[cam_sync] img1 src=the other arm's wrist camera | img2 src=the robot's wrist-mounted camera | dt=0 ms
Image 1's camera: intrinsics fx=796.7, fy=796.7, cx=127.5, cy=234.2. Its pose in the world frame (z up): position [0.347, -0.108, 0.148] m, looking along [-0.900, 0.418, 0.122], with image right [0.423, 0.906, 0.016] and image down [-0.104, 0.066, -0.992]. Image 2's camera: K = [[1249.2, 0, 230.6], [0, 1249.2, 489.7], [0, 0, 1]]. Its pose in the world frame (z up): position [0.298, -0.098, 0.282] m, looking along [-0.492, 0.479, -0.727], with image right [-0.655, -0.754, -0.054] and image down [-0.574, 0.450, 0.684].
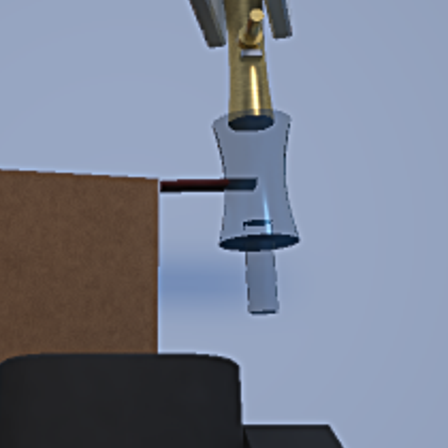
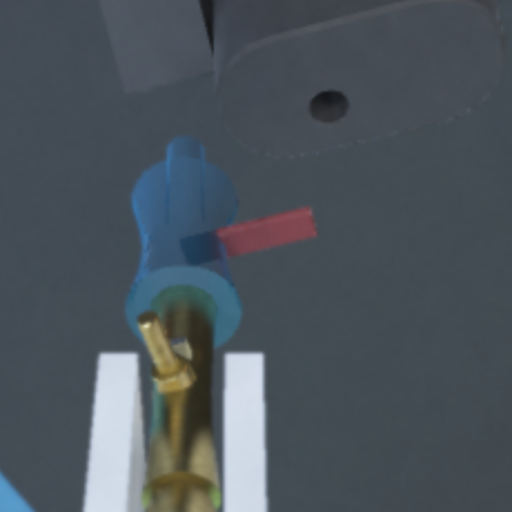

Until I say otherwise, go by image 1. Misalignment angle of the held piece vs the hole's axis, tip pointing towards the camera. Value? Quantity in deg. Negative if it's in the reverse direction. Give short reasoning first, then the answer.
Tip at (263, 312)
30 mm back along its center line: (250, 113)
If it were straight, that would be at (251, 124)
The difference has a component of 13.2 px towards the camera
At about 3.24 px/mm, that's 13.2 / 3.24 = 4.1 mm
Its rear end leans asin(4.1 / 30) = 8° that way, so its tip points away from the camera
Final answer: -8
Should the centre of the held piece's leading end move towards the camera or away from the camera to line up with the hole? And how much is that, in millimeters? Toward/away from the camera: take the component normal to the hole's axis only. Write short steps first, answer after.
Image 1: tip at (263, 312), hole at (147, 369)
Image 2: tip at (185, 150), hole at (329, 107)
Let g be the gap along the axis, d the offset away from image 1's camera, and s the offset to the right in image 1
s ≈ 16.7 mm
In image 1 it looks 7.8 mm out along the axis: 0.98 g - 0.2 d + 0.01 s = 7.8
In image 2 it looks 2.5 mm out along the axis: 0.64 g + 0.77 d + 0.02 s = 2.5
Solving: g = 7.2 mm, d = -3.1 mm
Final answer: away, 3.1 mm
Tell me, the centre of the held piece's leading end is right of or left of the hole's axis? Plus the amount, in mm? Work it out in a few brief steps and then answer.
Tip at (263, 312), hole at (147, 369)
Gap along the axis ≈ 7.1 mm
Pushed straight in, it lands at (266, 362)
Its miss has a component of 119.5 px right
Scale that way ≈ 7.14 px/mm
Offset = 119.5 / 7.14 = 16.7 mm
Final answer: right, 16.7 mm
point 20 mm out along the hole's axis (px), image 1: (146, 239)
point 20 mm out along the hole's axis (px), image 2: (342, 228)
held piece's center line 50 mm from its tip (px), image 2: (181, 471)
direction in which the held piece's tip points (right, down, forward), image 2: [-0.02, -0.75, 0.66]
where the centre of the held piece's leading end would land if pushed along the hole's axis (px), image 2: (185, 109)
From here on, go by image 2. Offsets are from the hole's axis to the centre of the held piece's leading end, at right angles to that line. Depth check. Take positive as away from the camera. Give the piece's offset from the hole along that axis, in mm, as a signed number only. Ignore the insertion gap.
-1.2
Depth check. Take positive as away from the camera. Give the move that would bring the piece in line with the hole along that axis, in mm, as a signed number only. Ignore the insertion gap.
+1.2
